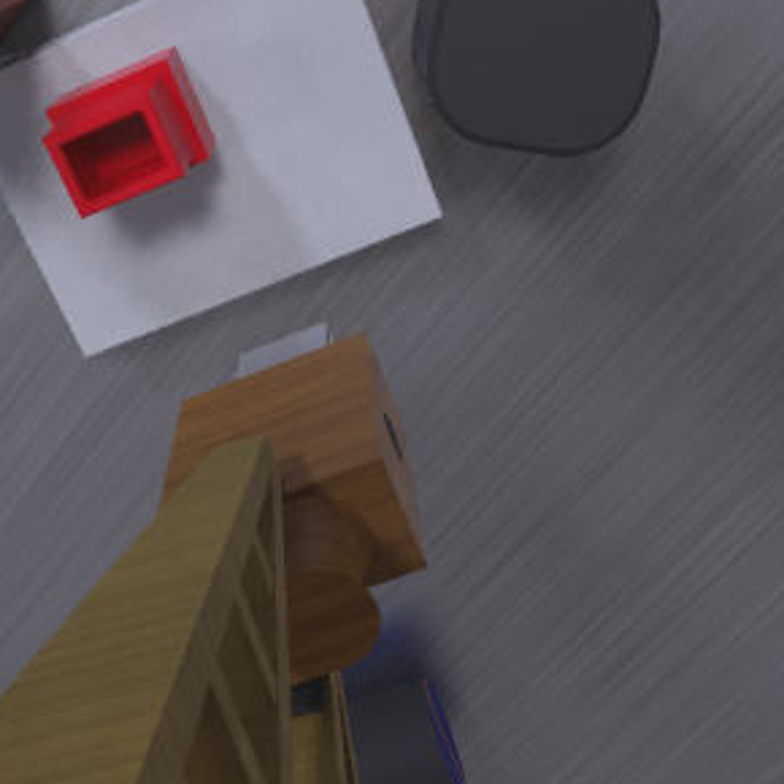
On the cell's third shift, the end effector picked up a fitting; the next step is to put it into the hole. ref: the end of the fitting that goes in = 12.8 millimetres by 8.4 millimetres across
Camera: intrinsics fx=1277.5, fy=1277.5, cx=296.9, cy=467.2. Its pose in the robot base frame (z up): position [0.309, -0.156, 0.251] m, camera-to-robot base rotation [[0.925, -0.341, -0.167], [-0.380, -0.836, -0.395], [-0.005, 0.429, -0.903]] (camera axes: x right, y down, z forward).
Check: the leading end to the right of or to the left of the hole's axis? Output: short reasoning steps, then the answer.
Leading end at [293, 363], hole at [113, 157]
Gap along the axis ≈ 29.5 mm
Pushed straight in, it lands at [294, 298]
Its miss has a component of 211.2 px right
Scale that way ≈ 6.39 px/mm
Offset = 211.2 / 6.39 = 33.1 mm
Answer: Right
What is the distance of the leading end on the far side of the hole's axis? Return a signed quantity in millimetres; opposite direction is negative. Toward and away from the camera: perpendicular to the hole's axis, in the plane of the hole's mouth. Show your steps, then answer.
Leading end at [293, 363], hole at [113, 157]
Gap along the axis ≈ 29.5 mm
Pushed straight in, it lands at [294, 298]
Its miss has a component of 85.4 px to the far side
Scale that way ≈ 6.2 px/mm
Offset = 85.4 / 6.2 = 13.8 mm
Answer: 13.8
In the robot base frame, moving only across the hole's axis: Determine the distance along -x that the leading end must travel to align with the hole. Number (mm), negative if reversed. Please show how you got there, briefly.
Move right ≈ -33.0 mm, along [0.78, -0.62, 0.00]
Move to the far side ≈ -13.8 mm, along [-0.62, -0.78, 0.00]
x: -33.0 × 0.78 + -13.8 × -0.62 = -17.2 mm
Answer: 17.2
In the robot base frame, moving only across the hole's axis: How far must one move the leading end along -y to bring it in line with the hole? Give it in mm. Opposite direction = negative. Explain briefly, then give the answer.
Move right ≈ -33.0 mm, along [0.78, -0.62, 0.00]
Move to the far side ≈ -13.8 mm, along [-0.62, -0.78, 0.00]
y: -33.0 × -0.62 + -13.8 × -0.78 = 31.2 mm
Answer: -31.2
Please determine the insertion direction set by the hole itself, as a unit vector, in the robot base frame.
[0.00, 0.00, -1.00]
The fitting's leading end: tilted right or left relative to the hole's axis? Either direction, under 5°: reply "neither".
neither
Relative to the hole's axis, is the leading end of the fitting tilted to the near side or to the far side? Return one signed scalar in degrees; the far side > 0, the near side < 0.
0
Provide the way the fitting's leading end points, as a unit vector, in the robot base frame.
[0.00, 0.00, -1.00]
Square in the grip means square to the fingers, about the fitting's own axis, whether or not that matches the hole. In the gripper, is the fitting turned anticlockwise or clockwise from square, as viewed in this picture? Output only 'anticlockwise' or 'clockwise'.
anticlockwise
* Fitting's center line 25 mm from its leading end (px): [291, 436]
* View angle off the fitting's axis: 21°
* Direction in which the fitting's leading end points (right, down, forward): [0.00, -0.43, 0.90]
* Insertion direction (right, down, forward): [0.00, -0.43, 0.90]
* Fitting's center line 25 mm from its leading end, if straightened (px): [291, 435]
